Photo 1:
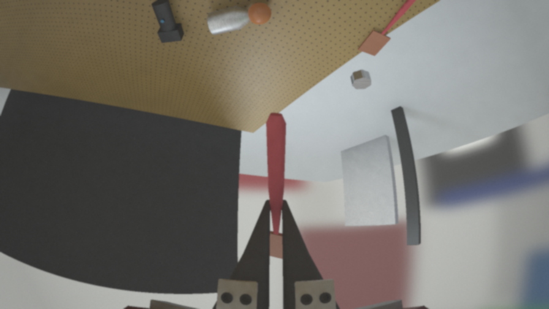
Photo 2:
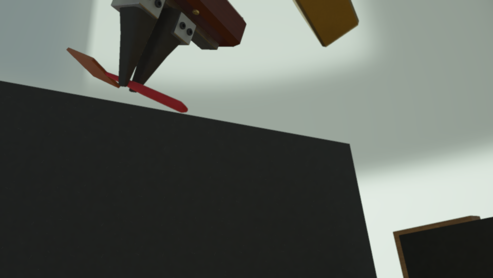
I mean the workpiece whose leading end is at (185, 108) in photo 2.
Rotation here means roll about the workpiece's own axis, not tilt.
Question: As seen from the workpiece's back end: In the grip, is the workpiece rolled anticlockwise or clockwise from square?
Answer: anticlockwise

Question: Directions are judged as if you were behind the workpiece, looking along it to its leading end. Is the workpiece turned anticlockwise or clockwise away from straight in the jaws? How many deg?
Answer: anticlockwise, 15.2°
